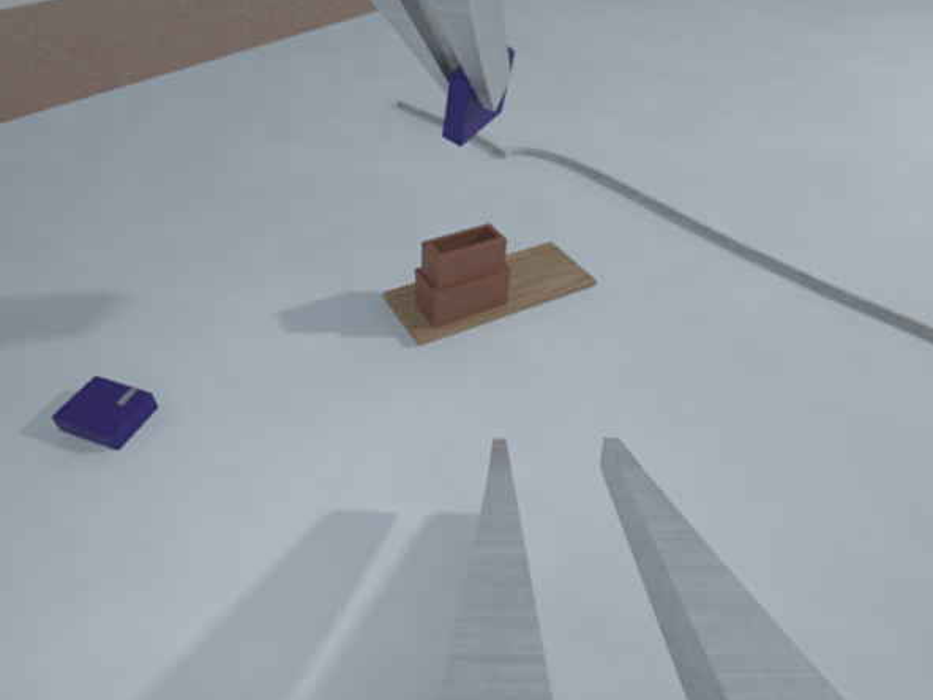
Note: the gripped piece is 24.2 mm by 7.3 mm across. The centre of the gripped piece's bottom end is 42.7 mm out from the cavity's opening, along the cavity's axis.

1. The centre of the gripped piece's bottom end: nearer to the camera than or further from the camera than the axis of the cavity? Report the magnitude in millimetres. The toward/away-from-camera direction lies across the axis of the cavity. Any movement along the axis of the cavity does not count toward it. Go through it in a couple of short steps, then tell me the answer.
Bottom at (472, 126), cavity at (464, 239)
Gap along the axis ≈ 42.7 mm
Pushed straight in, it lands at (465, 241)
Its miss has a component of 1.7 px nearer to the camera
Scale that way ≈ 1.5 px/mm
Offset = 1.7 / 1.5 = 1.1 mm
Final answer: nearer, 1.1 mm
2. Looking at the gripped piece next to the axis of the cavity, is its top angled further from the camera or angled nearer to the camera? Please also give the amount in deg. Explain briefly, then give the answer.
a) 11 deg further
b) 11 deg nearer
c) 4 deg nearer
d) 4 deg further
If it were straight, the gripped piece would be seen about 67° from end-on
It's seen about 56° from end-on
Its top leans 67 - 56 = 11° nearer to the camera, so its bottom points further from the camera
Final answer: b
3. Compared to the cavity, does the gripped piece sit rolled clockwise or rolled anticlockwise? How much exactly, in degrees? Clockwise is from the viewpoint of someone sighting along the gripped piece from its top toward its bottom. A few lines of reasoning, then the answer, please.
Across its bottom, its midline runs from (464, 122) to (479, 130)
Matched to the cavity, that would run from (467, 121) to (476, 131)
So it's rolled about 28° anticlockwise
Final answer: anticlockwise, 28 deg
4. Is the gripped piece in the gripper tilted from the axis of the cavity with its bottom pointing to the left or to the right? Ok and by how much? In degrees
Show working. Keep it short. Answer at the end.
Bottom at (472, 126)
10 mm back along its center line: (477, 97)
If it were straight, that would be at (474, 93)
The difference has a component of 3.5 px to the right
At about 3.27 px/mm, that's 3.5 / 3.27 = 1.1 mm
Its top leans asin(1.1 / 10) = 6° that way, so its bottom points to the left
Final answer: left, 6 deg
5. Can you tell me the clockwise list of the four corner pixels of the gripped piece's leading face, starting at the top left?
(445, 138), (483, 107), (497, 114), (460, 146)
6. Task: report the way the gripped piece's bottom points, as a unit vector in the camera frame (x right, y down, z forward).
[-0.10, 0.52, 0.84]
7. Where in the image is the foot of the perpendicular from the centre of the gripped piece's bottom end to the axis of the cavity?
(471, 124)
